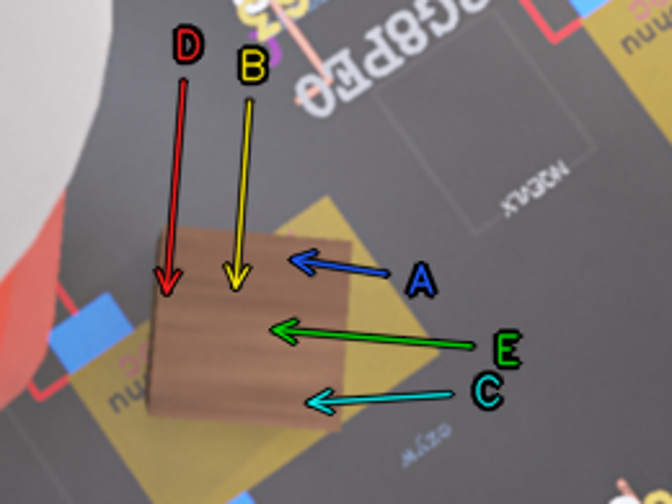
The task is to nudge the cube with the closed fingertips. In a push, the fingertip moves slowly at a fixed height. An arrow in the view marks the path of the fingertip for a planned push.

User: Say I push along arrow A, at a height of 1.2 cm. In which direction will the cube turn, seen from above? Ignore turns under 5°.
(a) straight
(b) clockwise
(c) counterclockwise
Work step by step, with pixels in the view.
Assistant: The push goes from (386, 273) to (293, 259).
In the view, it goes mostly left.
The center of mass is at (238, 327).
The push's line passes above the center of mass.
Pushing left, above the center of mass, turns it counterclockwise.
Answer: c
